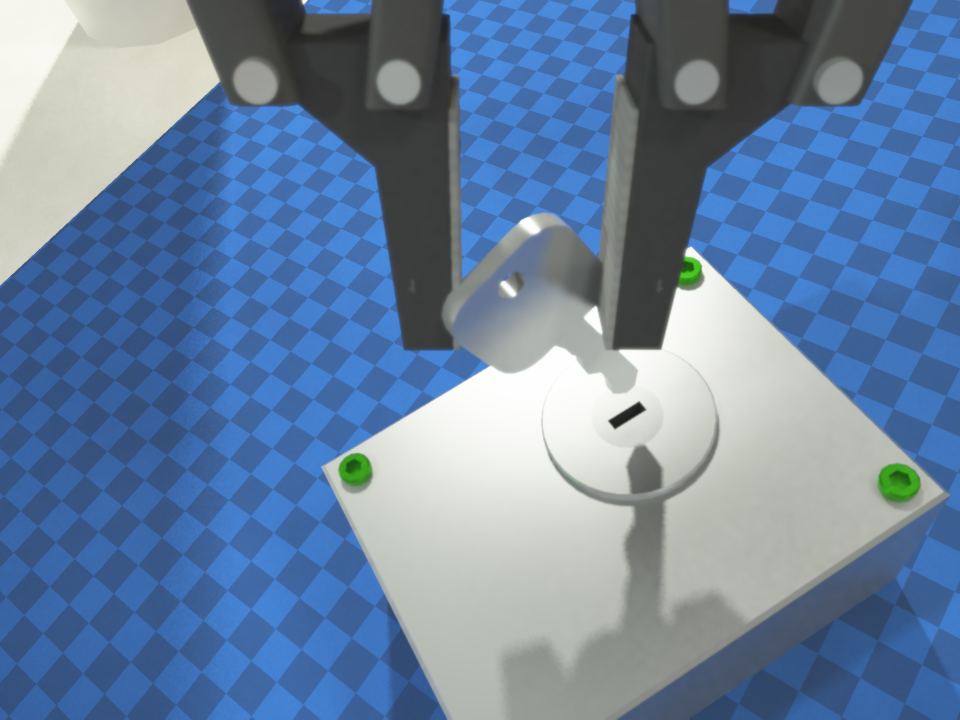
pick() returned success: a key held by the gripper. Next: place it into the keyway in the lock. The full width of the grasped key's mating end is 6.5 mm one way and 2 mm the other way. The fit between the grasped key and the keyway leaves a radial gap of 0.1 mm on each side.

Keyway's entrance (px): (627, 415)
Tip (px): (627, 385)
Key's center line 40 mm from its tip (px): (513, 284)
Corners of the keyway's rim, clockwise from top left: (607, 420), (639, 400), (646, 410), (614, 430)
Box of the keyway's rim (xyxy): [607, 400, 646, 430]
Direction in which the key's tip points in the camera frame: [0.51, 0.35, 0.78]
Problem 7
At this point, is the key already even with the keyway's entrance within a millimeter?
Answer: No
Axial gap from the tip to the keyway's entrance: 8 mm
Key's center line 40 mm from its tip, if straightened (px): (610, 228)
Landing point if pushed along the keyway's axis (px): (629, 408)
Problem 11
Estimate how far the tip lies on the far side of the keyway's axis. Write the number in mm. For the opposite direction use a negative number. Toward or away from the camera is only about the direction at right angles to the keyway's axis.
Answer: 1
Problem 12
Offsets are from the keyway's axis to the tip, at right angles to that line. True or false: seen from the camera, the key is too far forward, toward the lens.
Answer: False
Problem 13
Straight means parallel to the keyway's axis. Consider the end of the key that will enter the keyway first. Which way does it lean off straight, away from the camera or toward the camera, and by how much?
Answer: Away from the camera, 8°
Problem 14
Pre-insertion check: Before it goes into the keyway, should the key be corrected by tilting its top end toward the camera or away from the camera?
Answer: Its top end should be tilted 8° away from the camera.
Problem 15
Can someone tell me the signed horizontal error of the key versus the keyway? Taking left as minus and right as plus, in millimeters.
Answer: +1 mm
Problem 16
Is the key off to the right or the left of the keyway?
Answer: It's off to the right.
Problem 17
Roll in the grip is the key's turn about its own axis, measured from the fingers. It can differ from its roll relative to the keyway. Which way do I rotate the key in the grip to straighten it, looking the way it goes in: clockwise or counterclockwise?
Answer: clockwise
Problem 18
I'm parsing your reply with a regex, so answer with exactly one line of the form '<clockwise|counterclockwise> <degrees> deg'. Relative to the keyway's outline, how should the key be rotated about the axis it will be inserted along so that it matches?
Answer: clockwise 3 deg
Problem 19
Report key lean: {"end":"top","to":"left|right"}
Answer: {"end":"top","to":"left"}
